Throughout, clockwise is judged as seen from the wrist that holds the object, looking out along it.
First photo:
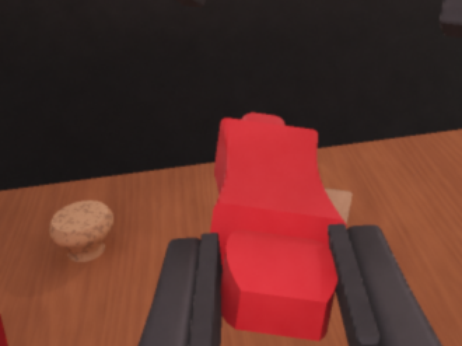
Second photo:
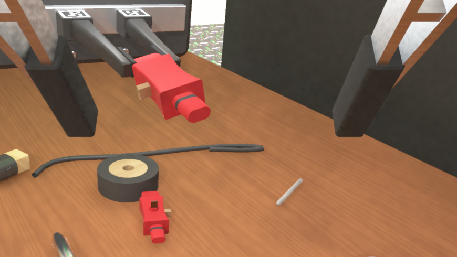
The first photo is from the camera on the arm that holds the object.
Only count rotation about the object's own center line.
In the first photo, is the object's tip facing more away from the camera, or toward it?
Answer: Away
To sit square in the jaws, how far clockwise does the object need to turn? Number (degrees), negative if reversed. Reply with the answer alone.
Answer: -13
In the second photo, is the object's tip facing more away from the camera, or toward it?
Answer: Toward
